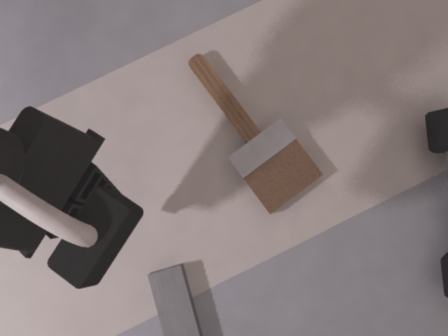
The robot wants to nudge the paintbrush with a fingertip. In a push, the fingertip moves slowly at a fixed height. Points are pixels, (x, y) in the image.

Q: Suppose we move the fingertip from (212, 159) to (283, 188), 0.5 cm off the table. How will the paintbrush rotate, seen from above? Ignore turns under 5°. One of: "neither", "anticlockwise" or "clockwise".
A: anticlockwise
